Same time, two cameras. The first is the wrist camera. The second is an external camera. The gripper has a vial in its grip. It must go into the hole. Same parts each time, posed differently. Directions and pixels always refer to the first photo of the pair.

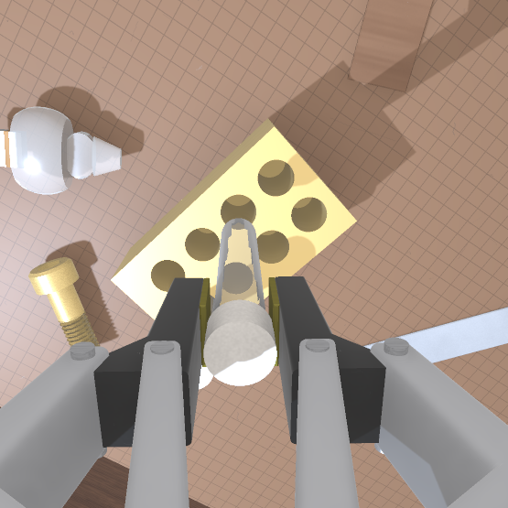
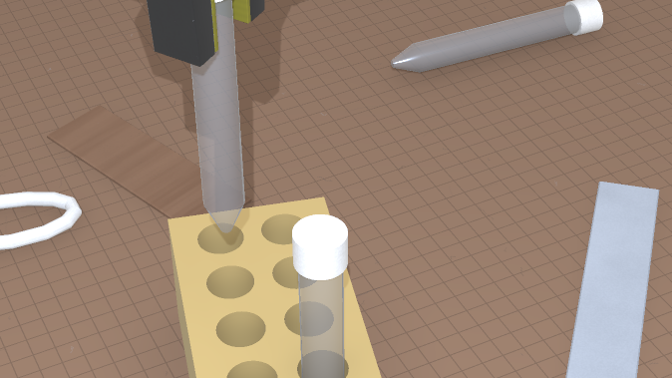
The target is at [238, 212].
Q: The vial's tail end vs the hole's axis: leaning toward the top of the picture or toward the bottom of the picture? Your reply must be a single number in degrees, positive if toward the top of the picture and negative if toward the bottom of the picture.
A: 0

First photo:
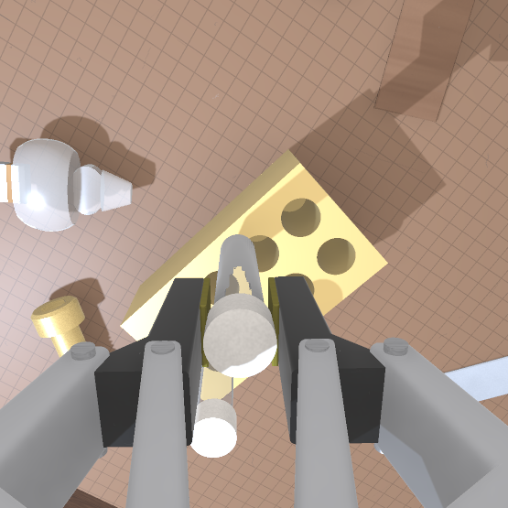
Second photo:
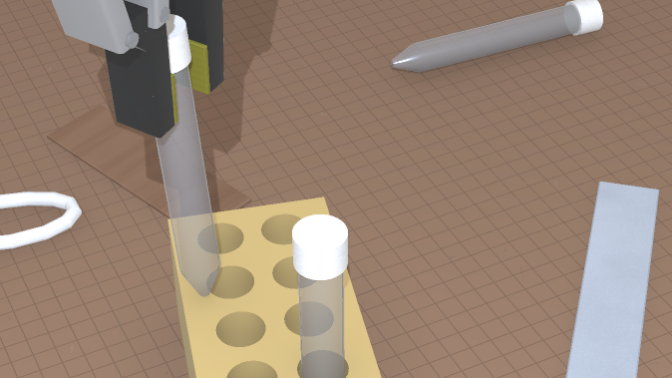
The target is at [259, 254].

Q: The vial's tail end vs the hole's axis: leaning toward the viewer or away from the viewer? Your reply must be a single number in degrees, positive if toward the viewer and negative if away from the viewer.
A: 5

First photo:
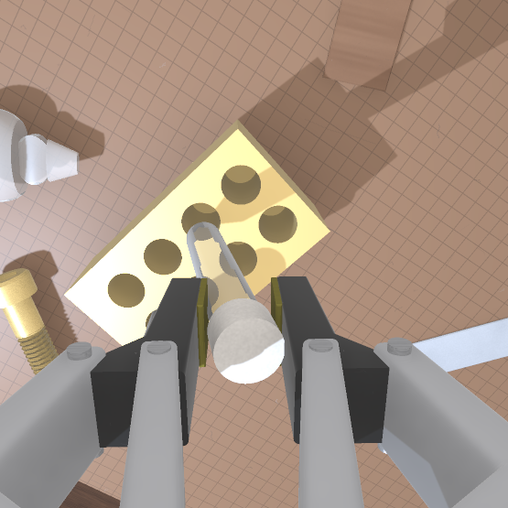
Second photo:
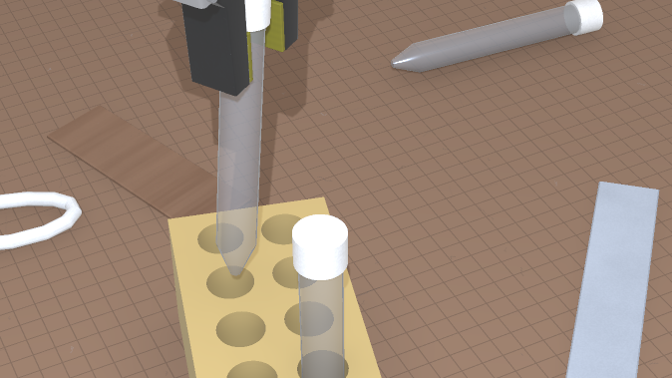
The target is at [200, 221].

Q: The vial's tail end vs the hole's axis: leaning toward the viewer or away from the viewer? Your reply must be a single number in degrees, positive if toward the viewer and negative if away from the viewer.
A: 4

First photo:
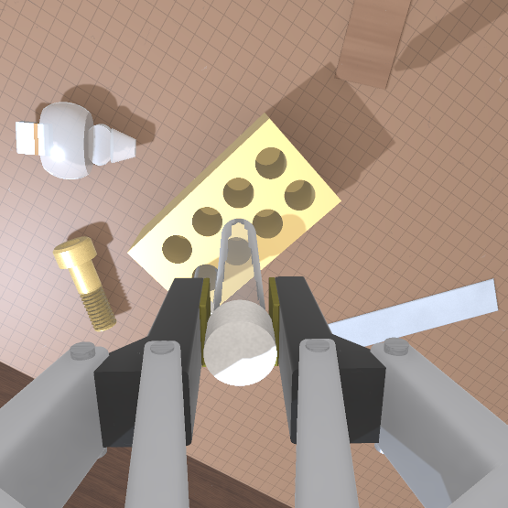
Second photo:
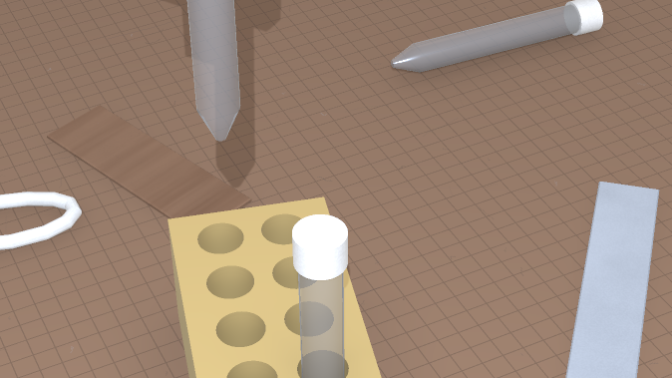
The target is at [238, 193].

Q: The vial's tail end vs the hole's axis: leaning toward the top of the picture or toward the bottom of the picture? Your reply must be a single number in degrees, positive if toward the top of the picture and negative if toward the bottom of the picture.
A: 0
